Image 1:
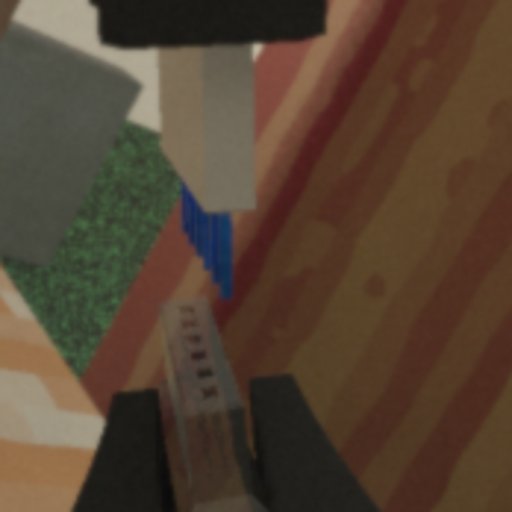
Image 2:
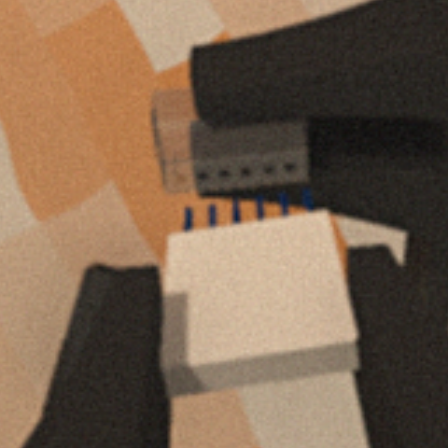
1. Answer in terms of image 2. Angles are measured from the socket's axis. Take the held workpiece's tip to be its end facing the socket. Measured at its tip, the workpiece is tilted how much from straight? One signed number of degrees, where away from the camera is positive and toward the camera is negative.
+4.6°

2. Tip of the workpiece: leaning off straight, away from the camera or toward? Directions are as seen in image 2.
Away

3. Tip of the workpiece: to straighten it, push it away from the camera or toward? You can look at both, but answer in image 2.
Toward

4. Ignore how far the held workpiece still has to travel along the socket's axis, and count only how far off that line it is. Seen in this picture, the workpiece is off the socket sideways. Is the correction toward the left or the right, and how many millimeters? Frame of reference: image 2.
Toward the left, 1 mm

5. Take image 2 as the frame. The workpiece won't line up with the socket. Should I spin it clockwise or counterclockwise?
Spin it 4.2° clockwise.

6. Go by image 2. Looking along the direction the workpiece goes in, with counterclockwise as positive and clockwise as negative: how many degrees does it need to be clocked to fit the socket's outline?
-4.2°

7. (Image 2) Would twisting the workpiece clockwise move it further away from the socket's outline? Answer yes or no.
No

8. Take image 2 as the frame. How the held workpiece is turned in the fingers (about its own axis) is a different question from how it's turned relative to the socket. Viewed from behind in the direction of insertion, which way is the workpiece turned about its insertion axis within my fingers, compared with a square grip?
Anticlockwise

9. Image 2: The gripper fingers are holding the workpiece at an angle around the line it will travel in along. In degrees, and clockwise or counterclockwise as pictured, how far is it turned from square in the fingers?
4.2 degrees, counterclockwise

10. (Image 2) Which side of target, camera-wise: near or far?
Near.

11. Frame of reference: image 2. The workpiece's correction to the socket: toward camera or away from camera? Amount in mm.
Away from camera, 2 mm.
